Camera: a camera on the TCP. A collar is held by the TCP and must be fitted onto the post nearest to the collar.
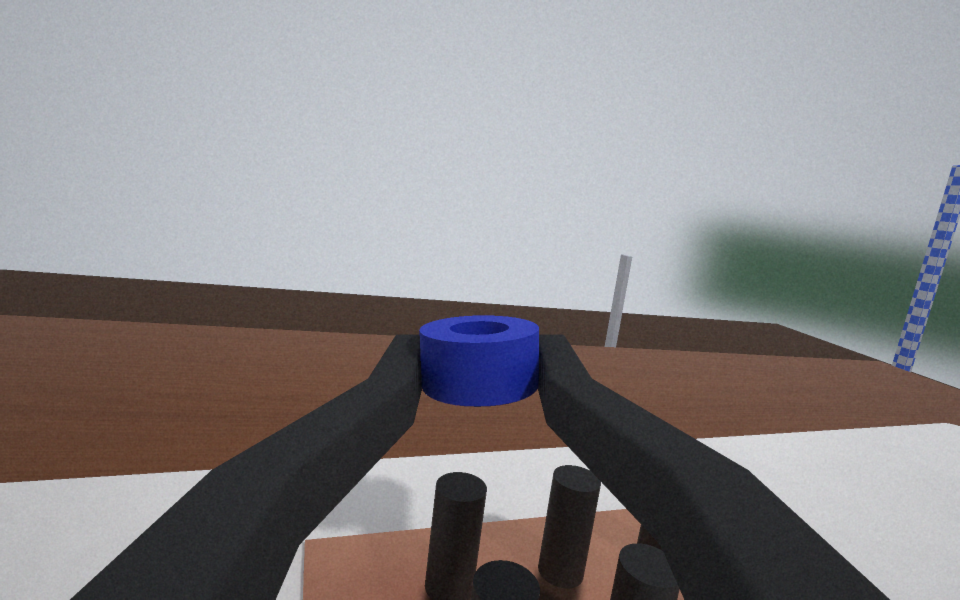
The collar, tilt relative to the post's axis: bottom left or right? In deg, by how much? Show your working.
Bottom at (480, 385)
10 mm back along its center line: (479, 350)
If it were straight, that would be at (484, 351)
The difference has a component of 4.9 px left
At about 3.59 px/mm, that's 4.9 / 3.59 = 1.4 mm
Its top leans asin(1.4 / 10) = 8° that way, so its bottom points right
=> Right, 8°
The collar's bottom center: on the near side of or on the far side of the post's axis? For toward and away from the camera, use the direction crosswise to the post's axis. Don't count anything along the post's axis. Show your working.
Bottom at (480, 385), post at (461, 486)
Gap along the axis ≈ 34.2 mm
Pushed straight on, it lands at (466, 493)
Its miss has a component of 6.3 px to the near side
Scale that way ≈ 1.92 px/mm
Offset = 6.3 / 1.92 = 3.3 mm
=> Near side
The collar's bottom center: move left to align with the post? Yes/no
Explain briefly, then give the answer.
Bottom at (480, 385), post at (461, 486)
Gap along the axis ≈ 34.2 mm
Pushed straight on, it lands at (466, 493)
Its miss has a component of 6.0 px right
Scale that way ≈ 3.34 px/mm
Offset = 6.0 / 3.34 = 1.8 mm
=> Yes
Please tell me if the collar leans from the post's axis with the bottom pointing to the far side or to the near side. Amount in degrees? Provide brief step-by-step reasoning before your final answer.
Bottom at (480, 385)
10 mm back along its center line: (479, 350)
If it were straight, that would be at (484, 351)
The difference has a component of 0.3 px to the far side
At about 1.1 px/mm, that's 0.3 / 1.1 = 0.3 mm
Its top leans asin(0.3 / 10) = 2° that way, so its bottom points to the near side
=> Near side, 2°
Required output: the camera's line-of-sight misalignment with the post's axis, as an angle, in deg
58°
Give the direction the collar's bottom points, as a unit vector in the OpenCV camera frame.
[0.02, 0.98, 0.17]
